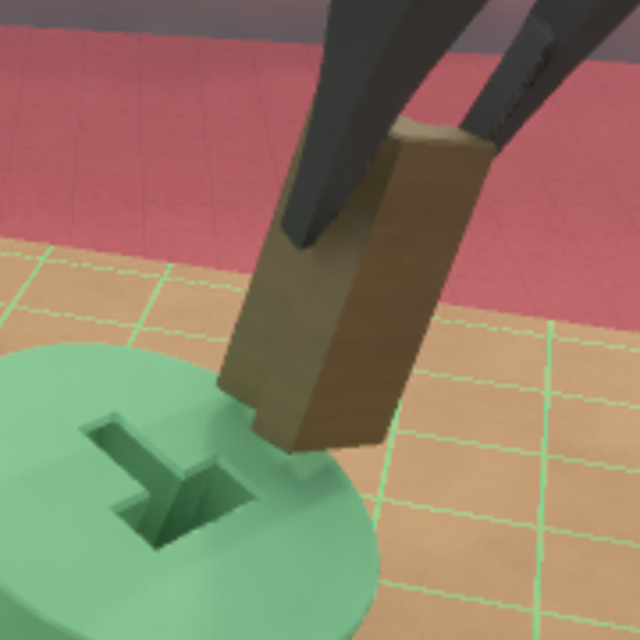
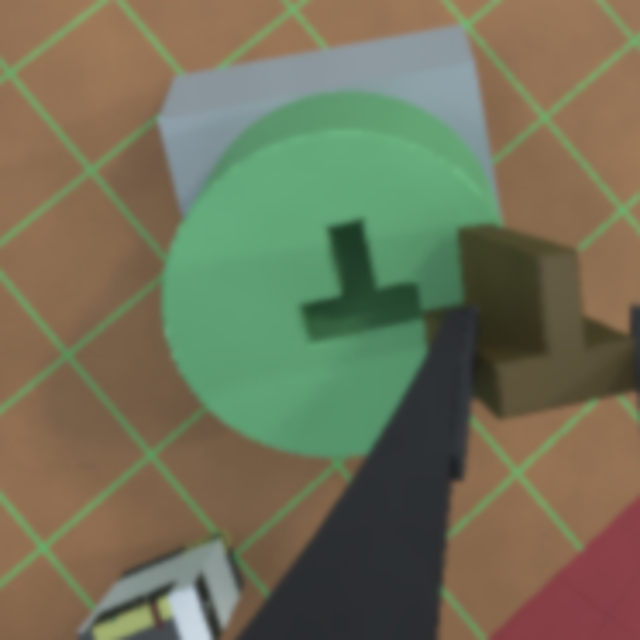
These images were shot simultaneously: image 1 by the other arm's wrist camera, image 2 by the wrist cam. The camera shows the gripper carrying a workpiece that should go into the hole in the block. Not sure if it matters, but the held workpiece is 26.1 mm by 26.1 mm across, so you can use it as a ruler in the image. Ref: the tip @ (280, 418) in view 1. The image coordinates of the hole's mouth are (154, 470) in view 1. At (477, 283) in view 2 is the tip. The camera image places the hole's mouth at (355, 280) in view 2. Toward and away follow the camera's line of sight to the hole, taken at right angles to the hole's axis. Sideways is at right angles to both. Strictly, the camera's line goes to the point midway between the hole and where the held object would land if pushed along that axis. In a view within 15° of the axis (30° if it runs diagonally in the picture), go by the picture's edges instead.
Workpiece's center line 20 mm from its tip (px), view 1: (318, 312)
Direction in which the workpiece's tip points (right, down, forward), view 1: [-0.25, 0.88, 0.40]
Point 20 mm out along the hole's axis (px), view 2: (352, 319)
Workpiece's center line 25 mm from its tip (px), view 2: (511, 301)
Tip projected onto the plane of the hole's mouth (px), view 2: (475, 274)
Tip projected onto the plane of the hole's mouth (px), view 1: (271, 438)
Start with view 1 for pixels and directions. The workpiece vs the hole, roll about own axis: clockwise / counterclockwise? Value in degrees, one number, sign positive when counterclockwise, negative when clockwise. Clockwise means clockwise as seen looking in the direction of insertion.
-7
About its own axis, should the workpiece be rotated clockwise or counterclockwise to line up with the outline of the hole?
Counterclockwise
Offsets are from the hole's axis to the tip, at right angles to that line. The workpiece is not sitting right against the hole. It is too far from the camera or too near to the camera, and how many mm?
Too far from the camera, by 22 mm.
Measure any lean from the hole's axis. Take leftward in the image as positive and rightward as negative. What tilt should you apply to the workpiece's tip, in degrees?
5°
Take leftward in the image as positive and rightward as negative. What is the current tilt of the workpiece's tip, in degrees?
-5°
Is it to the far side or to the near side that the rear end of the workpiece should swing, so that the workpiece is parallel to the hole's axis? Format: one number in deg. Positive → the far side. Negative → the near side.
-18
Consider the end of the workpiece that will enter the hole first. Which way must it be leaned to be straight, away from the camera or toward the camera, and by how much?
Away from the camera, 18°
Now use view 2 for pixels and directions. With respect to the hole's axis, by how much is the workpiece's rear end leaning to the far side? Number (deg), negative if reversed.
-14
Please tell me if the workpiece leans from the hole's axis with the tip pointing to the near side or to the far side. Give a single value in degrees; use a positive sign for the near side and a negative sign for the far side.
-14
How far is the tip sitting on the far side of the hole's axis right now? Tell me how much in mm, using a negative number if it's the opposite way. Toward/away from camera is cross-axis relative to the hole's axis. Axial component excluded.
+2
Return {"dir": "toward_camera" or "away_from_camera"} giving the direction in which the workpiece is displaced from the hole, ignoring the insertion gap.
{"dir": "away_from_camera"}
